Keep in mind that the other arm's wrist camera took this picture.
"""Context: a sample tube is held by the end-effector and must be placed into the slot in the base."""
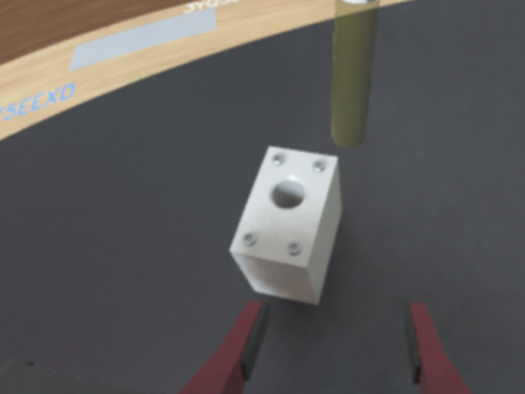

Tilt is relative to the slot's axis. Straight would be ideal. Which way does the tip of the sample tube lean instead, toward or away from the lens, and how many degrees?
Toward the lens, 4.2°
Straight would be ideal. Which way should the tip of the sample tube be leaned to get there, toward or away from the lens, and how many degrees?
Away from the lens, 4.2°
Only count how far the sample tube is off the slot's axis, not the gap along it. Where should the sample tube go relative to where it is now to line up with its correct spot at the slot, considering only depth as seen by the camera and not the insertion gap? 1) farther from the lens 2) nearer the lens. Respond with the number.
1
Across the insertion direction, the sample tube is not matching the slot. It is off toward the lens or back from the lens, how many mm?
Toward the lens, 10 mm.
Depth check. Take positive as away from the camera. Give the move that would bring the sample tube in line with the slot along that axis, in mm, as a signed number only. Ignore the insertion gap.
+10
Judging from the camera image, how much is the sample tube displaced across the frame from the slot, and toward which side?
21 mm toward the right
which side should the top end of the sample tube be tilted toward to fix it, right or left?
left
